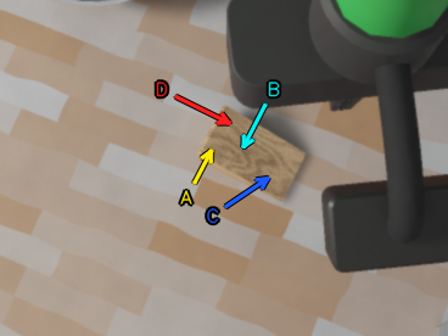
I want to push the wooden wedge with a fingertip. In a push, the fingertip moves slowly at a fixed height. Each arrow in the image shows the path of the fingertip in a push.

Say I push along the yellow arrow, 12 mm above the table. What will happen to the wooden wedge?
It slides, and turns clockwise by about 20° (seen from above).

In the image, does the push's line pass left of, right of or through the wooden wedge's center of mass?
Left of it

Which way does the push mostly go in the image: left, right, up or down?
up
